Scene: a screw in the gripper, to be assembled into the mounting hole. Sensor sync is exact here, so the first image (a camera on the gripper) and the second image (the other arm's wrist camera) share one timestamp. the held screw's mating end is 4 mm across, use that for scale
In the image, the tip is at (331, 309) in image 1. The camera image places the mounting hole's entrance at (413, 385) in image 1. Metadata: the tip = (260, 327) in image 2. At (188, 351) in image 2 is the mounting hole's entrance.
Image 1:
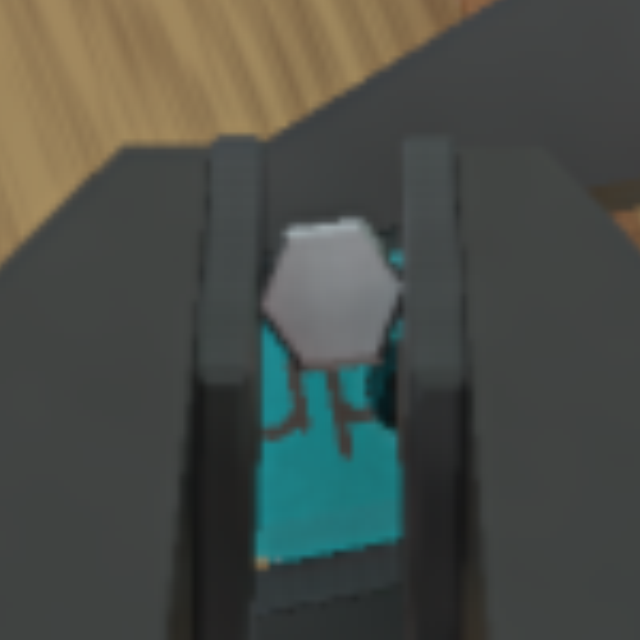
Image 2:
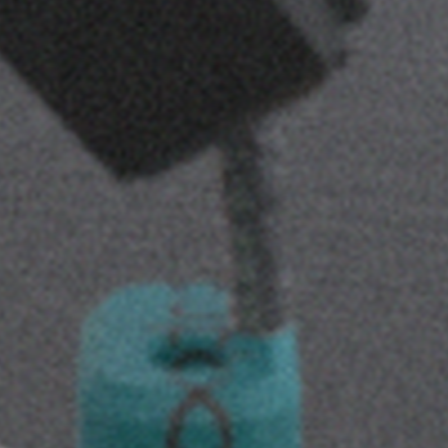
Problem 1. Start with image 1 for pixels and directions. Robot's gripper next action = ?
Tilt the screw's back end 3.0° left and 3.5° up in the image, pivoting on its tip. Shift the screw 4.2 mm right and 3.8 mm down in the image. Then push it straight in.
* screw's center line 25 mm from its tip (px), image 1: (331, 296)
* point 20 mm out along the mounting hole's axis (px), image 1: (399, 357)
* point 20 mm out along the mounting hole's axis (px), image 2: (188, 36)
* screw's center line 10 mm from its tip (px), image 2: (249, 177)
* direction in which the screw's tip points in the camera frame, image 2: [0.07, 0.96, 0.25]
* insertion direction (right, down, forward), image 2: [0.00, 0.98, 0.21]
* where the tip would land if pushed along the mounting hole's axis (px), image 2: (260, 330)
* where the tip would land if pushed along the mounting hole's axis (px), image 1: (332, 310)
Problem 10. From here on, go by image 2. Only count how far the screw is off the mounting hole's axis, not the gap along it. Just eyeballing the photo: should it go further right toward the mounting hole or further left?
It should go further left.
